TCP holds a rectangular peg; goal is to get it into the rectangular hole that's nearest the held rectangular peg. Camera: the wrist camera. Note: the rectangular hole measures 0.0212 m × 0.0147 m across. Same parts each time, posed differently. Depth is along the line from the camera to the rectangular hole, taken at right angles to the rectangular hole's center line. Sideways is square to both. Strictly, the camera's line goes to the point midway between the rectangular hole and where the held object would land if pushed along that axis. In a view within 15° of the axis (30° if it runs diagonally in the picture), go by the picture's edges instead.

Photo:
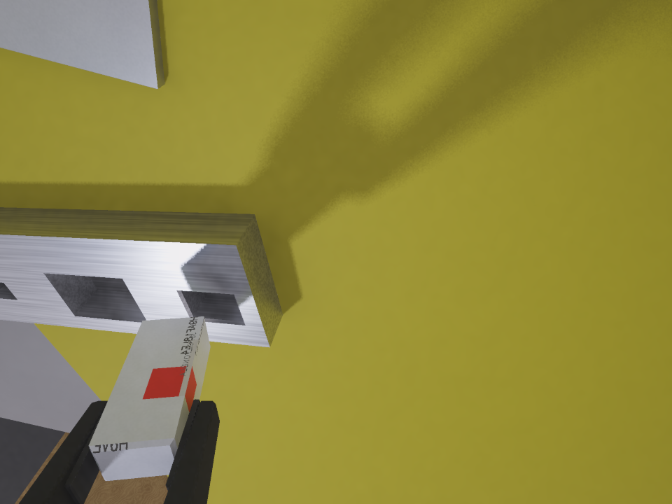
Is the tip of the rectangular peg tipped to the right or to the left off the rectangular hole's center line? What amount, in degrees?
Left, 10 degrees
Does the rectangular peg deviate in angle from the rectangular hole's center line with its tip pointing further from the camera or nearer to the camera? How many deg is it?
Further, 18 degrees
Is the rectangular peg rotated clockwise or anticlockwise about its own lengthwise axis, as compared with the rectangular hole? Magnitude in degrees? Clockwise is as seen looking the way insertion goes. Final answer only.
Clockwise, 6 degrees
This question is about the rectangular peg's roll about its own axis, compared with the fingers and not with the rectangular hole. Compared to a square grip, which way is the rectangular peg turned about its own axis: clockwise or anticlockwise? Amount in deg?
0 degrees
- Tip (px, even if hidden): [178, 332]
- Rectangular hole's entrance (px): [211, 308]
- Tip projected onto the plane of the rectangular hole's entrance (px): [194, 305]

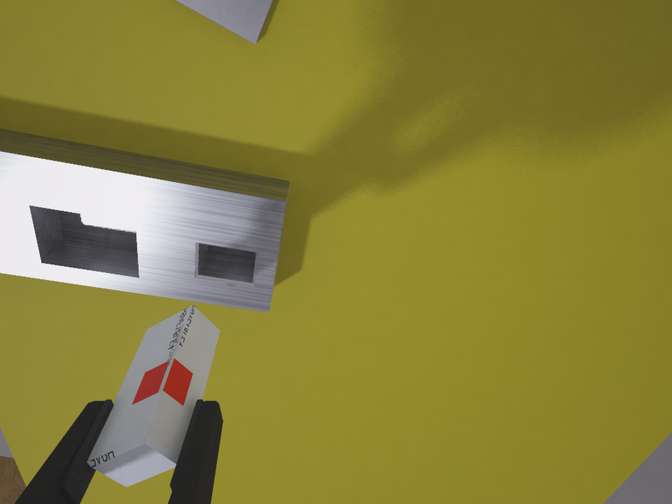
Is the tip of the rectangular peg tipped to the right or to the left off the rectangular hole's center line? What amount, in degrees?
Left, 2 degrees
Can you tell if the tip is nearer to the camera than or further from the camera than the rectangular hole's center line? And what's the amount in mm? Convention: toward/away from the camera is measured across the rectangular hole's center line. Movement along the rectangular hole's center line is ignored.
Further, 14.7 mm
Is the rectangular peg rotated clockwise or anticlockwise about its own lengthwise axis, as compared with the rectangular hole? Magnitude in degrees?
Anticlockwise, 42 degrees
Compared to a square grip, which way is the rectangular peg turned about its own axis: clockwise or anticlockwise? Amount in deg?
Anticlockwise, 31 degrees
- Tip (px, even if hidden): [184, 327]
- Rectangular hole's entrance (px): [225, 265]
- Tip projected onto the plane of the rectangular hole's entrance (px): [201, 288]
